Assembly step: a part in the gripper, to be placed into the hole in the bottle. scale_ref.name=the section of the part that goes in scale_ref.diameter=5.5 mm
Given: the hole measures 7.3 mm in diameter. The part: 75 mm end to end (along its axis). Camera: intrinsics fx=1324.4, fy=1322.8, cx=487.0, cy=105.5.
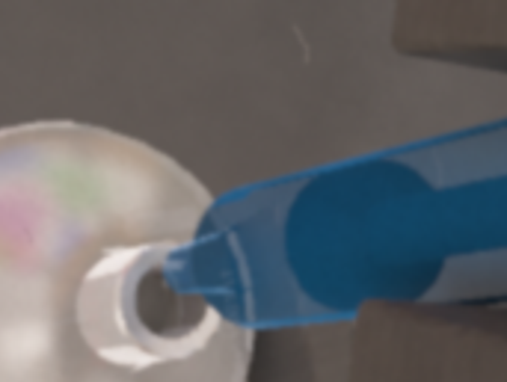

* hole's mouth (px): (172, 299)
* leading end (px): (185, 269)
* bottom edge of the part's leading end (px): (189, 293)
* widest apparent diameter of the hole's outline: 79 px
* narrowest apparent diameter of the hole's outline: 74 px
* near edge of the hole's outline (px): (135, 307)
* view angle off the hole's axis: 23°
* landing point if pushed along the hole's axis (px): (172, 272)
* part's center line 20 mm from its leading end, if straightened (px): (285, 245)
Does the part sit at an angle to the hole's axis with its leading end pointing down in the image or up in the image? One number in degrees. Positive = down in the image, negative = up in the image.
-1
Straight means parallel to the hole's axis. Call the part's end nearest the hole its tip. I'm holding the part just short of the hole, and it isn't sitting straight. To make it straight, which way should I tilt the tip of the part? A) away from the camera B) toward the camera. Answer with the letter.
A
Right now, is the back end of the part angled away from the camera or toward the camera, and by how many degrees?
Away from the camera, 5 degrees
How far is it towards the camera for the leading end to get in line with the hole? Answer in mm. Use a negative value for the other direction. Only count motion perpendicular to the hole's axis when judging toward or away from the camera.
0.5
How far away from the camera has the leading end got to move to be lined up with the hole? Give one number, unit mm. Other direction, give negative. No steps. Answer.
-0.5
